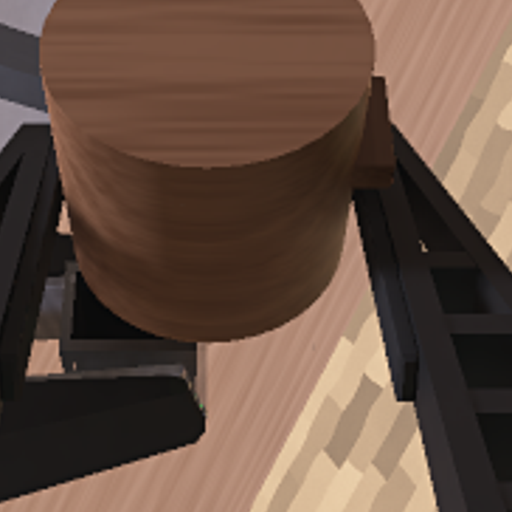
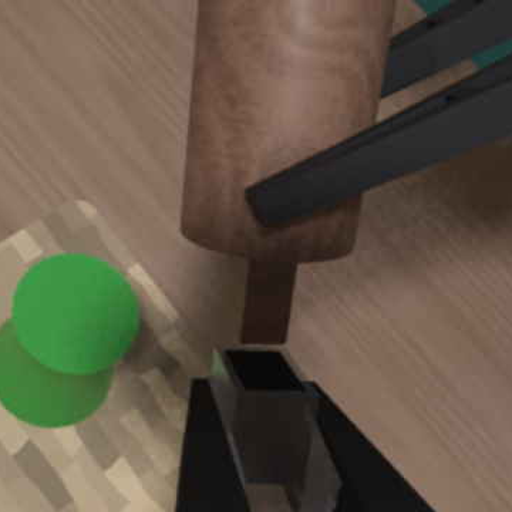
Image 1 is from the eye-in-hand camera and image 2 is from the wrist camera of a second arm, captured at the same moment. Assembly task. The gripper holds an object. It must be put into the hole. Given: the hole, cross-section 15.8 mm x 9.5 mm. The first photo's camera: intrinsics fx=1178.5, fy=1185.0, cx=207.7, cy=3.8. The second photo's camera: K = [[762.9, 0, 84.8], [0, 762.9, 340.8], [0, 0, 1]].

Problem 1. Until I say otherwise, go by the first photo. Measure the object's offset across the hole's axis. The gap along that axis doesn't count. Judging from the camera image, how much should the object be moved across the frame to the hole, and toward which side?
9.6 mm toward the left
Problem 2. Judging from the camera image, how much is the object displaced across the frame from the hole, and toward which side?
9.6 mm toward the right
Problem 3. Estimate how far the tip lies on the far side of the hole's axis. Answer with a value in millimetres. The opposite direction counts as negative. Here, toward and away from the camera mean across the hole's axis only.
-0.9
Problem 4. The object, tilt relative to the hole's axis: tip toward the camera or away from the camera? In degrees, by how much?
0°
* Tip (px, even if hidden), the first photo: (209, 295)
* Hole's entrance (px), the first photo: (134, 304)
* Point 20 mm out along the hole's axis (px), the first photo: (126, 228)
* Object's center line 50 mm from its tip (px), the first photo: (207, 54)
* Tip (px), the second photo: (252, 329)
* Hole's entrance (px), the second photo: (263, 369)
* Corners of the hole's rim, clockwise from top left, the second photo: (224, 349), (279, 351), (307, 391), (244, 390)
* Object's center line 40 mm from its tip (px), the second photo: (283, 82)
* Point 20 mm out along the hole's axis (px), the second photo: (279, 247)
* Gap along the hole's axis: 3.1 mm
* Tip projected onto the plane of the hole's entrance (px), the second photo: (250, 346)
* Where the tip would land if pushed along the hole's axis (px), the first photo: (209, 306)
